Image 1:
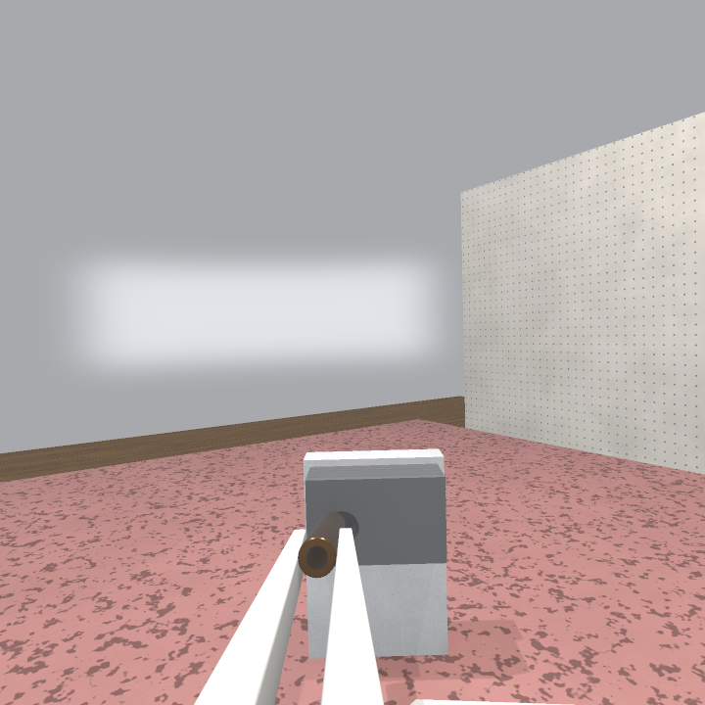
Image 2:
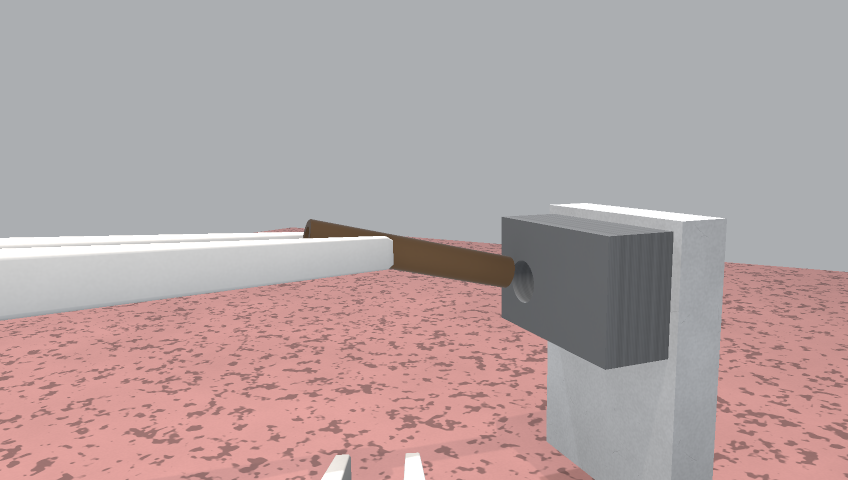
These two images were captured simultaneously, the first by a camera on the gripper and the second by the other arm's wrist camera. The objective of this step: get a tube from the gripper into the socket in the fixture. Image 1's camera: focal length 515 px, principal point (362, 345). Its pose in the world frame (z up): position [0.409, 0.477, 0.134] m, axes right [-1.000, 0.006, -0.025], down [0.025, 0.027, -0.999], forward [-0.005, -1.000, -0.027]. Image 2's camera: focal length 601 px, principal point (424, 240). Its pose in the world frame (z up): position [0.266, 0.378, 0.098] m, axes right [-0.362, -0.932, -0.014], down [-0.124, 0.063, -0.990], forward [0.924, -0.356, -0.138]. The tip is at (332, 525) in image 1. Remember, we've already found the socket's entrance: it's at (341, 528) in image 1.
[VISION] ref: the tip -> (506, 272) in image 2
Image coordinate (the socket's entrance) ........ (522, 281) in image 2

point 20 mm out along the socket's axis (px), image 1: (339, 551)
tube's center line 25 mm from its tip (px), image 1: (327, 535)
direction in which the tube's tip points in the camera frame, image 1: [0.00, 0.21, 0.98]
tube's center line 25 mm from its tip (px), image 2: (430, 258)
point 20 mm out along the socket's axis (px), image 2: (461, 287)
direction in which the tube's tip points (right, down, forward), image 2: [0.91, 0.17, 0.37]
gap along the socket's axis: 0.37 cm
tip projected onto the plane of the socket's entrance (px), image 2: (517, 271)
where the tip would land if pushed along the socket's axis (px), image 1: (332, 521)
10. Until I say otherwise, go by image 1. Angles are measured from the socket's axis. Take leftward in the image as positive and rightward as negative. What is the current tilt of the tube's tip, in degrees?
-2°
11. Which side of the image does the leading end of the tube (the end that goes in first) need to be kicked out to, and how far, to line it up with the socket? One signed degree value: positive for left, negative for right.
2°
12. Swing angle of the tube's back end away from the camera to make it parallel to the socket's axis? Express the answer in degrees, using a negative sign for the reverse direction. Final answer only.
13
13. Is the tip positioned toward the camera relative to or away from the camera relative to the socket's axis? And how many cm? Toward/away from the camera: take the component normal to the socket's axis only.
0.21 cm toward
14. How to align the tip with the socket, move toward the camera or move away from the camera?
away
